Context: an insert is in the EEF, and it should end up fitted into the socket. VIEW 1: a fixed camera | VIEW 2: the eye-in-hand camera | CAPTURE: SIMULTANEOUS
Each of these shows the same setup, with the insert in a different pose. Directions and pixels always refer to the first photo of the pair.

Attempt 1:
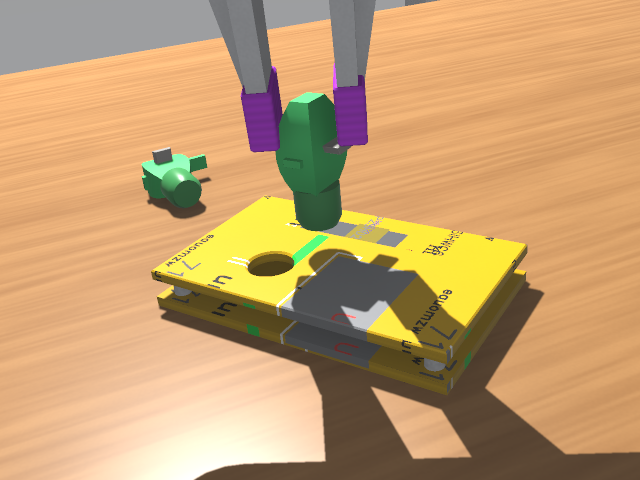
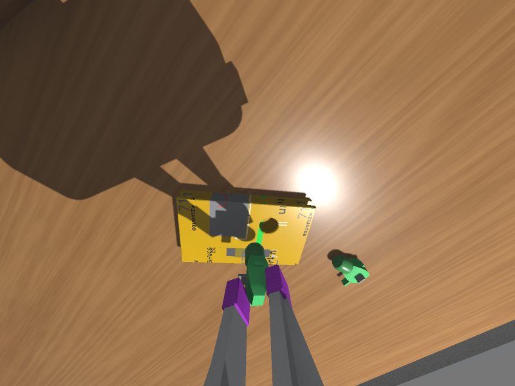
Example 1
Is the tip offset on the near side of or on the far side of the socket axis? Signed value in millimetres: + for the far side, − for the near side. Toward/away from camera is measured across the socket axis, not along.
4.7

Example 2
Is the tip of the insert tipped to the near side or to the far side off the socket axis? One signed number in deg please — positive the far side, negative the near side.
0

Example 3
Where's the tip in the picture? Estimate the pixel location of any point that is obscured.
(319, 222)

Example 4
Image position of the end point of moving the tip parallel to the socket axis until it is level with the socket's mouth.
(322, 249)

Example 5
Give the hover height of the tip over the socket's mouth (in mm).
8.5

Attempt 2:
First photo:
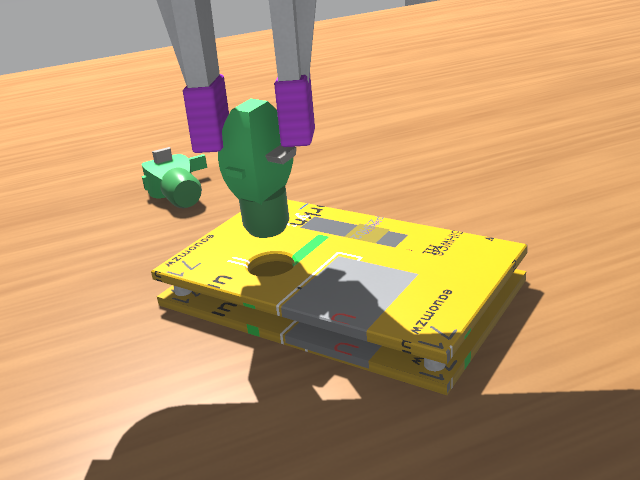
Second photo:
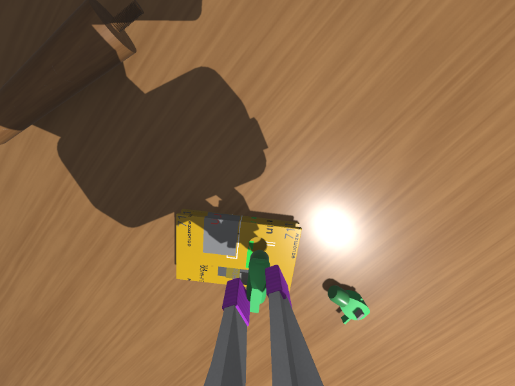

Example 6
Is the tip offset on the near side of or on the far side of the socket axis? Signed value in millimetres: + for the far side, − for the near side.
3.6

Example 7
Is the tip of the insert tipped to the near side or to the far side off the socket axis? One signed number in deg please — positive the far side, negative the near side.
4

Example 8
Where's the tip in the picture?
(267, 228)

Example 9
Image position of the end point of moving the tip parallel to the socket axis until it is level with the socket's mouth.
(271, 257)

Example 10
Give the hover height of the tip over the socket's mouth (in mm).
9.3

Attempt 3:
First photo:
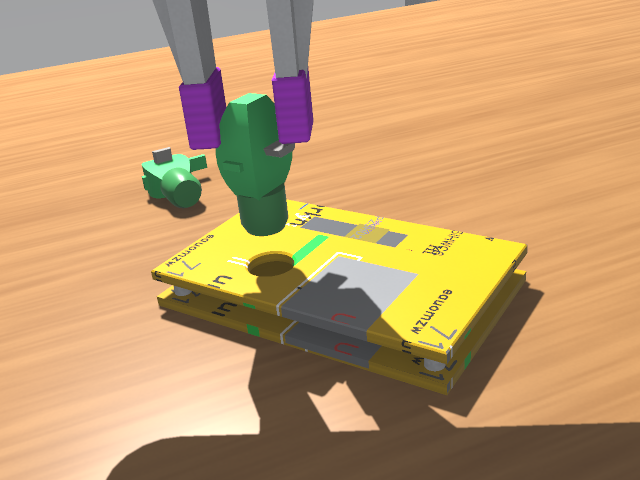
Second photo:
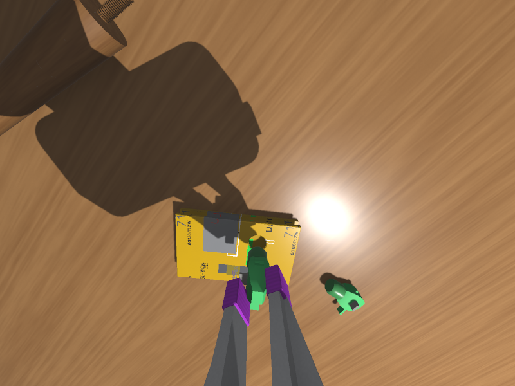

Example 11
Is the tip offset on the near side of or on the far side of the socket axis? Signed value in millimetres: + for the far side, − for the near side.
0.0

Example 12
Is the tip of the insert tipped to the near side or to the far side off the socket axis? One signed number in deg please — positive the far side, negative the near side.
0

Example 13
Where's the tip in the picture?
(265, 227)

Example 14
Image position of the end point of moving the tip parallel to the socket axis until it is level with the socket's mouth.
(270, 263)

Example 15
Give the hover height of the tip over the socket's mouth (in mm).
11.3

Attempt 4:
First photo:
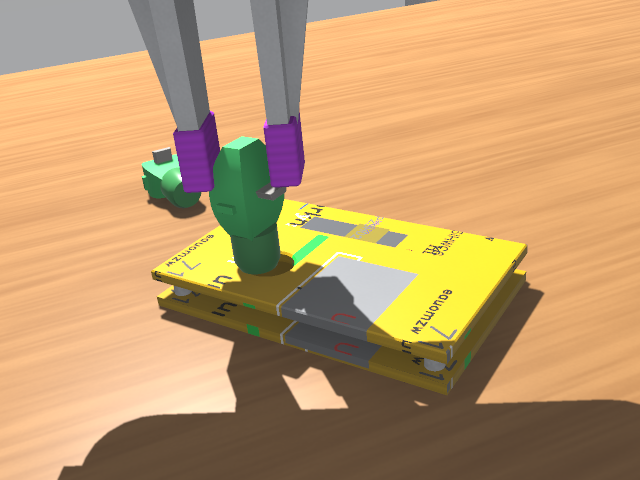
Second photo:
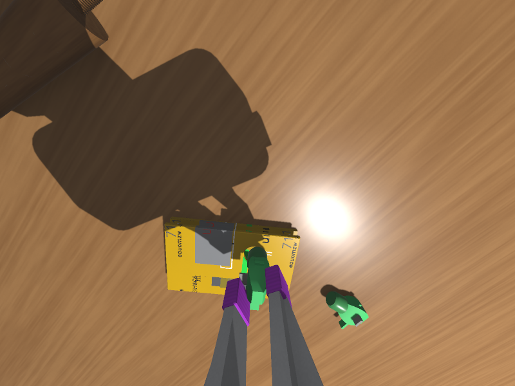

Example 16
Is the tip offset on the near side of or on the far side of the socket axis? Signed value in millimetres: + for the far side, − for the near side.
-0.1

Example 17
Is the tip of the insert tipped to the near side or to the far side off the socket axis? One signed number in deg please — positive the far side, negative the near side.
0

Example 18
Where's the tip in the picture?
(258, 264)

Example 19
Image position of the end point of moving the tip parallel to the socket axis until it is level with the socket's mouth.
(258, 265)

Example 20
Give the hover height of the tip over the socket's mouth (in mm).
0.1
